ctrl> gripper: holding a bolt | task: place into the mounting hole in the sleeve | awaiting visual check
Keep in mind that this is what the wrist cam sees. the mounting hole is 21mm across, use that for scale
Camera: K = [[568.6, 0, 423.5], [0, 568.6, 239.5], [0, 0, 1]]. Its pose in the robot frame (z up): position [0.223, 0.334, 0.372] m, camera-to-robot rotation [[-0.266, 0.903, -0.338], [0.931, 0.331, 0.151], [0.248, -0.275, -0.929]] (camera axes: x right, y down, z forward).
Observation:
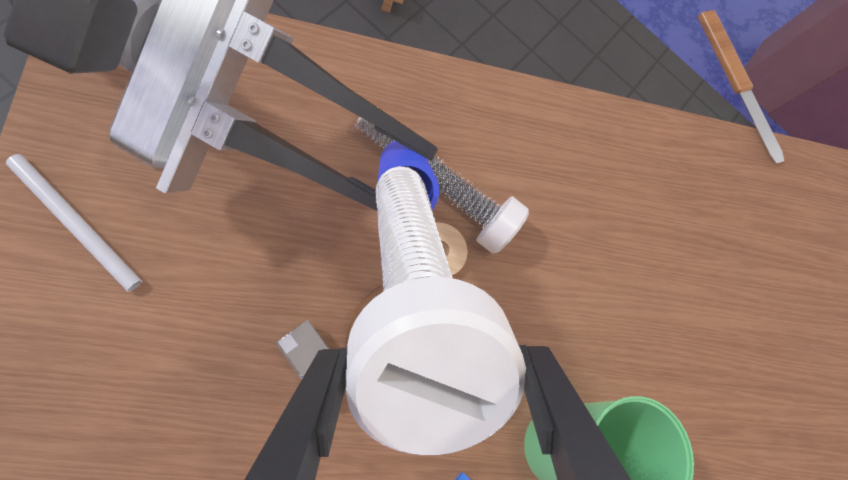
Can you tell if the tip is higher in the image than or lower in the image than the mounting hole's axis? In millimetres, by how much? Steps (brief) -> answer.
Tip at (400, 189), mounting hole at (408, 191)
Gap along the axis ≈ 2.7 mm
Pushed straight in, it lands at (400, 188)
Its miss has a component of 3.5 px up in the image
Scale that way ≈ 2.4 px/mm
Offset = 3.5 / 2.4 = 1.5 mm
Final answer: higher, 1.5 mm
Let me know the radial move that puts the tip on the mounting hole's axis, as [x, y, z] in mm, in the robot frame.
[0.2, 3.6, -0.1]
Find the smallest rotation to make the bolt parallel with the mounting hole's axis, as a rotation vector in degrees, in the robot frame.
[5, -7, -3]
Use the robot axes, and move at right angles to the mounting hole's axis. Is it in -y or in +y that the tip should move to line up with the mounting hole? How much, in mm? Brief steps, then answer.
Move right ≈ 3.3 mm, along [-0.30, 0.93, 0.20]
Move down in the image ≈ 1.5 mm, along [0.78, 0.36, -0.52]
y: 3.3 × 0.93 + 1.5 × 0.36 = 3.6 mm
Final answer: +y, 3.6 mm
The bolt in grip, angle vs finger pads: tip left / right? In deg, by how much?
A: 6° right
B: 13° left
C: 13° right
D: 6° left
D
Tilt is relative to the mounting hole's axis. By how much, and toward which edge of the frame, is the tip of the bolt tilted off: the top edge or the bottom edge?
9° toward the top edge
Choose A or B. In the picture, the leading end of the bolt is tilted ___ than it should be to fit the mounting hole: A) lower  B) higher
B
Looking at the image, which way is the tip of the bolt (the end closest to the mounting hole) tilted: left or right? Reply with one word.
left
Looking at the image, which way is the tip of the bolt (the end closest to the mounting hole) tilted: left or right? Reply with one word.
left
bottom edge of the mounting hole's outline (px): (408, 216)
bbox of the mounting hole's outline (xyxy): [382, 166, 433, 216]
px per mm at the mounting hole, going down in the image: 2.4
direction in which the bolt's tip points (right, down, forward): [-0.10, -0.42, 0.90]
